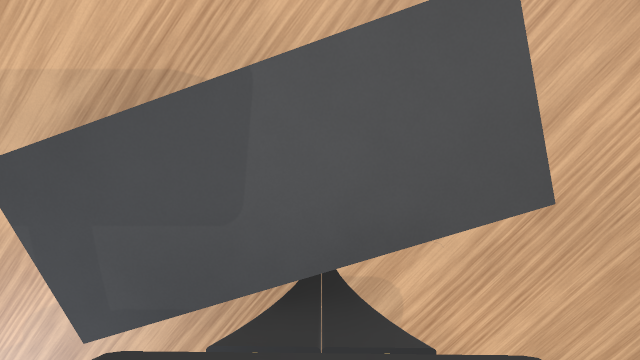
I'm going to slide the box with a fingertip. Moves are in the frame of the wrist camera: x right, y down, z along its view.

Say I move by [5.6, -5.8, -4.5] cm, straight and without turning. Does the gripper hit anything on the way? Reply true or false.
true

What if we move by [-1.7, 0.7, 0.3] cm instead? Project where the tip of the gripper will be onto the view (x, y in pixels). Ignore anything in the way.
[283, 289]

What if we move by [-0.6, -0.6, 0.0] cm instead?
[307, 260]
